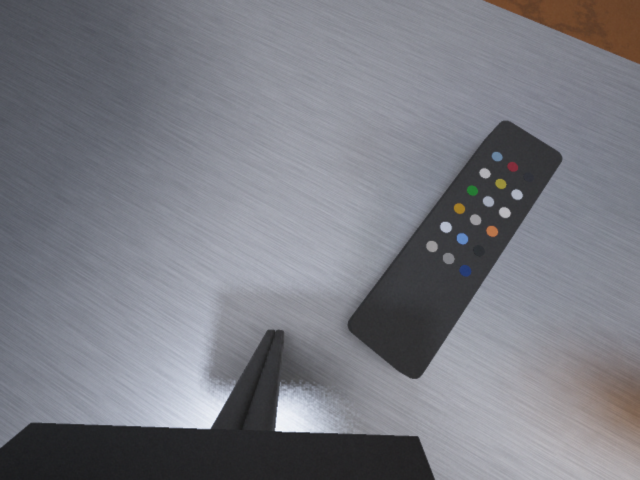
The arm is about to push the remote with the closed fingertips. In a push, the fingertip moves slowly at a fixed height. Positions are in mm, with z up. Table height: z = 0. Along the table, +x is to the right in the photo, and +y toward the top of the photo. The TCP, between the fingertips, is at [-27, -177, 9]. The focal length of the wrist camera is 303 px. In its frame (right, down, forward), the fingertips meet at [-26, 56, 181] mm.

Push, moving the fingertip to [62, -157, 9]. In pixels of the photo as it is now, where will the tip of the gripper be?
[421, 300]

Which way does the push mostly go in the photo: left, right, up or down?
right

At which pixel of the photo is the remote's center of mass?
[458, 238]

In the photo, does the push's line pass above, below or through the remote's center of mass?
Below it

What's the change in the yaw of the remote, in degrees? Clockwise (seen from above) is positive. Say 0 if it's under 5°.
-17

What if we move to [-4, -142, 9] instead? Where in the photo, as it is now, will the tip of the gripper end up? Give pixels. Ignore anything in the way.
[314, 275]

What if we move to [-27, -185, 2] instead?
[276, 346]

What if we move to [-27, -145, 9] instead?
[277, 280]

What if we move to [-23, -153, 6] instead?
[283, 293]
